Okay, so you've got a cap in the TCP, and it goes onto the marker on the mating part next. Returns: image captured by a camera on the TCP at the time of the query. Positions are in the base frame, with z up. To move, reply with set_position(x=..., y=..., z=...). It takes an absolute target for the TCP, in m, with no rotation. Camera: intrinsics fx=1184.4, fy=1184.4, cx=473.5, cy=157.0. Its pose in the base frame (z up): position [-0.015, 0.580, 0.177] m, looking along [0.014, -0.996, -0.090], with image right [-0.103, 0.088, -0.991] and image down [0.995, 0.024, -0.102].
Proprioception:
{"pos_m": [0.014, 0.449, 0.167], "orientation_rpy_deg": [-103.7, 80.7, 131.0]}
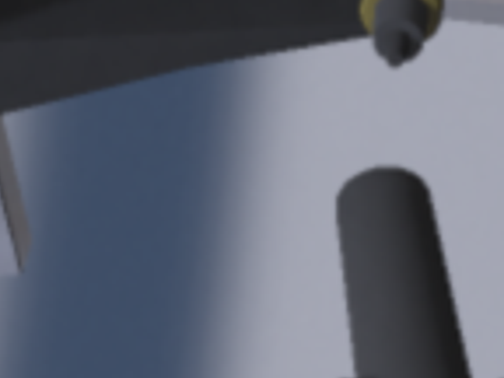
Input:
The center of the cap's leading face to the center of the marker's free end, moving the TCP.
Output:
set_position(x=-0.007, y=0.429, z=0.167)
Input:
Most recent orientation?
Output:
[-103.7, 80.7, 131.0]
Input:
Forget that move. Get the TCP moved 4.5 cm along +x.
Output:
set_position(x=0.059, y=0.449, z=0.167)
